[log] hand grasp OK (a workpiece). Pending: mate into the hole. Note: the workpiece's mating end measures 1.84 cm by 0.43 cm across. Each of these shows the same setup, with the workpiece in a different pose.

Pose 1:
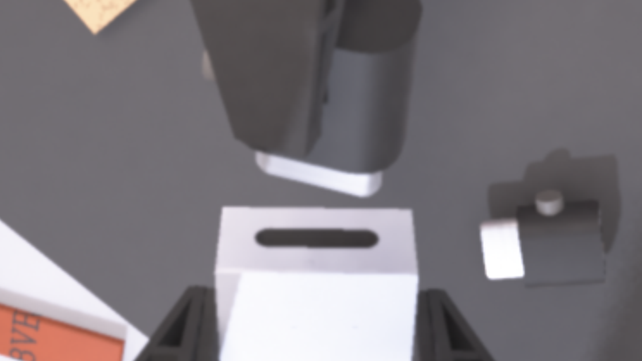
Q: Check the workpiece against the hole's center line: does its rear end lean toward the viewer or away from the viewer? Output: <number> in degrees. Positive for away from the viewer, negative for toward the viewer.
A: -13

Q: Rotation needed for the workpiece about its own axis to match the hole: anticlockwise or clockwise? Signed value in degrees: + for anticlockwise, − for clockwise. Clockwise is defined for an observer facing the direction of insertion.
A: +16

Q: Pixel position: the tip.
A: (317, 174)

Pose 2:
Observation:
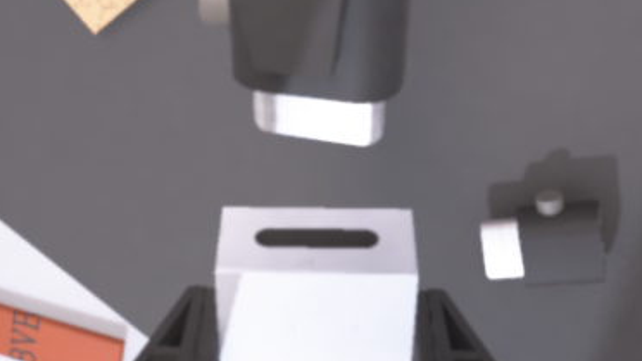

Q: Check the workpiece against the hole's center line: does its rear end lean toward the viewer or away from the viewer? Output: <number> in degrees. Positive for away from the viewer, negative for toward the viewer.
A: -3

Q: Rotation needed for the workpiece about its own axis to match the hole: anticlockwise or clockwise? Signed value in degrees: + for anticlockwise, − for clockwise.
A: +12

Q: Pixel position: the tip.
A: (318, 129)

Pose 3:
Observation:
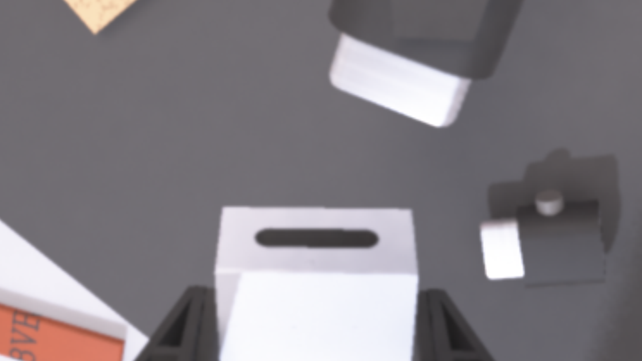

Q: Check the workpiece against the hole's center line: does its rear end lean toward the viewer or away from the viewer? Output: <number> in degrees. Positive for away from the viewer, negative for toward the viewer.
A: +3

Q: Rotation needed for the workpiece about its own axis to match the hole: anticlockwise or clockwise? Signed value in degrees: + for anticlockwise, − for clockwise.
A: +15

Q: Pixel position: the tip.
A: (390, 100)

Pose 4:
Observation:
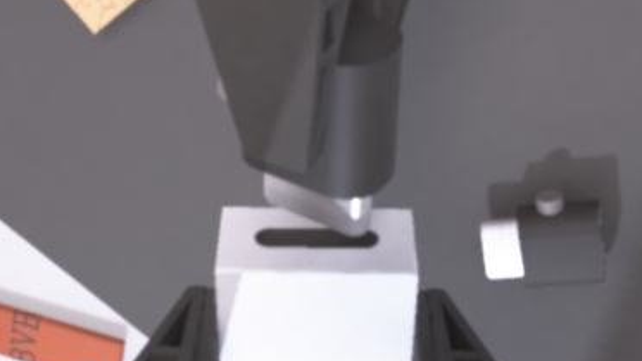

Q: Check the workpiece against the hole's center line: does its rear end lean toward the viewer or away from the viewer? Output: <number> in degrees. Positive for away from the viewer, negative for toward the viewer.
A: 0

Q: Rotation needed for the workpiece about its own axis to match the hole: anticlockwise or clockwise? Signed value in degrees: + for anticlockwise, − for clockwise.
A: +32

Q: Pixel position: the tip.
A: (316, 212)

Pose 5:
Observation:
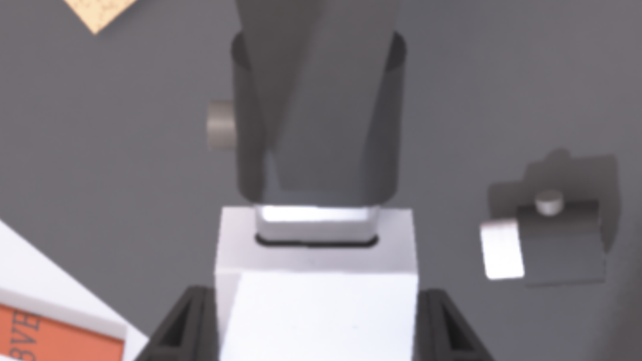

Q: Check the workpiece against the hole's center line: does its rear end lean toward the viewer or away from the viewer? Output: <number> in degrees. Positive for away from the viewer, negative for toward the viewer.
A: 0

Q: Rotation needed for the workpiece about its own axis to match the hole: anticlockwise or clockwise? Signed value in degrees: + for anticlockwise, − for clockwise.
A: 0

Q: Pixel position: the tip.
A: (316, 232)

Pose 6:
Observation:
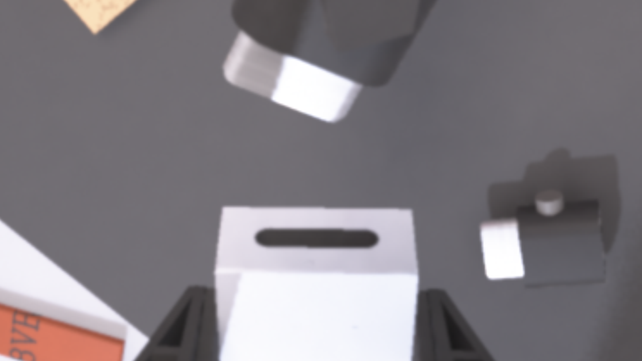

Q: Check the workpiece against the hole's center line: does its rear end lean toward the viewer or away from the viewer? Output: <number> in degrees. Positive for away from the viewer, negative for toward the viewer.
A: -3

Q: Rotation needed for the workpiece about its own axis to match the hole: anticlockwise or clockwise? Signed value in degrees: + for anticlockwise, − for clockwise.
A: 0

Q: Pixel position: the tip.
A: (282, 94)

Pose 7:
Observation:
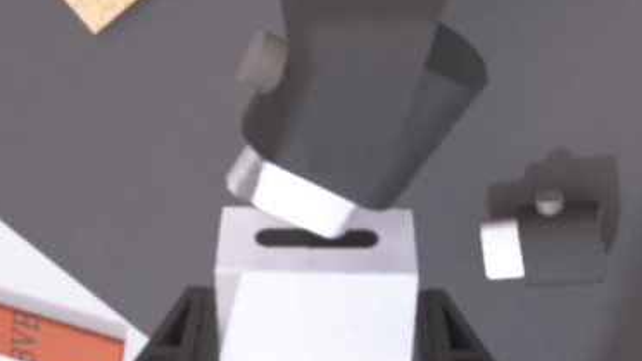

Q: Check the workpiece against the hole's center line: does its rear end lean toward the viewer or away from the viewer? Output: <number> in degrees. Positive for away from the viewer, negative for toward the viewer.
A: -1

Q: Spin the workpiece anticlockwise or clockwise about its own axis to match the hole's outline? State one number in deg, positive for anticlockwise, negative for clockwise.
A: 0

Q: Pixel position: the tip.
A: (283, 207)
